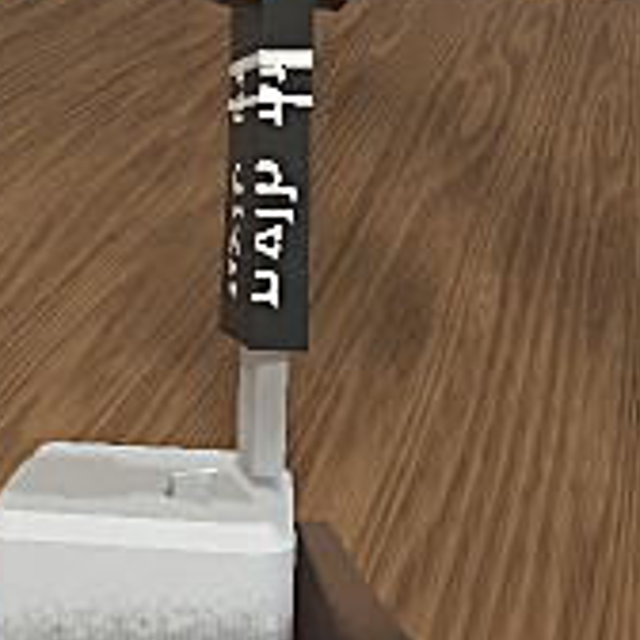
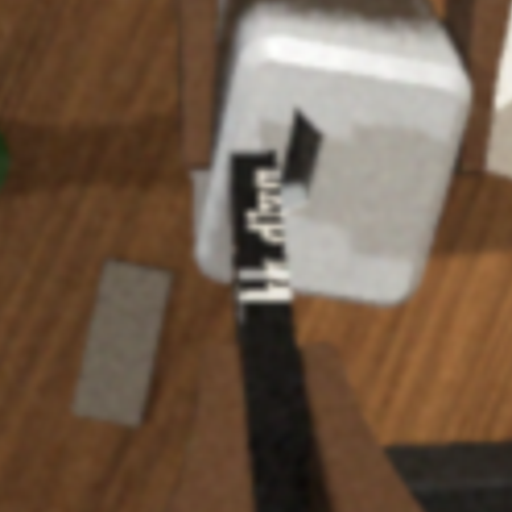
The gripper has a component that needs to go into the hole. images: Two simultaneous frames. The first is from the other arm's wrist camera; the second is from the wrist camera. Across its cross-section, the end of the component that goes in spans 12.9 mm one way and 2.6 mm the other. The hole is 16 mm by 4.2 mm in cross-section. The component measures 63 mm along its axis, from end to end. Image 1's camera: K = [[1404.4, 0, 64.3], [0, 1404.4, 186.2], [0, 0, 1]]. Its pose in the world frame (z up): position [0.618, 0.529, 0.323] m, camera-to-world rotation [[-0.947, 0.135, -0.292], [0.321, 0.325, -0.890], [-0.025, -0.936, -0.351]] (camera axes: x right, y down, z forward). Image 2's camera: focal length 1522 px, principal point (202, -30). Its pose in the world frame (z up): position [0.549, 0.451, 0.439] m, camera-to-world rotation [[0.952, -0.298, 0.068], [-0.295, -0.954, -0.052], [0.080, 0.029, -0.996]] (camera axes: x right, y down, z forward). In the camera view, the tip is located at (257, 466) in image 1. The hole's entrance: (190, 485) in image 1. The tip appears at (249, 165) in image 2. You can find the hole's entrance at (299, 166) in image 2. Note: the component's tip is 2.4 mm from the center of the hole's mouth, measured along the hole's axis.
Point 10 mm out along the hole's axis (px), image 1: (193, 389)
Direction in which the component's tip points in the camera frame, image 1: [-0.03, 1.00, 0.00]
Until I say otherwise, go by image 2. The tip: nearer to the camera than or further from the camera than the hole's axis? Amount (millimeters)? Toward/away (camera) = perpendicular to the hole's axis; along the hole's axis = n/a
2.4 mm nearer
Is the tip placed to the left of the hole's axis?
Yes
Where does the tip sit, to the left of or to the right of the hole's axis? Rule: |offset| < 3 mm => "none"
Left
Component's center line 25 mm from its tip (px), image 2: (258, 274)
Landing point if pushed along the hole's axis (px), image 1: (257, 489)
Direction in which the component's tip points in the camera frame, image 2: [-0.01, -0.37, 0.93]
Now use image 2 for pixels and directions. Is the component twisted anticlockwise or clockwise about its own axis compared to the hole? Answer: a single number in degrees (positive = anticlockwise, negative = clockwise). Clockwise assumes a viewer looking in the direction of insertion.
12
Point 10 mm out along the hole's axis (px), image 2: (305, 204)
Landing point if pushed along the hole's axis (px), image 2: (248, 156)
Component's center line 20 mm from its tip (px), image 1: (263, 273)
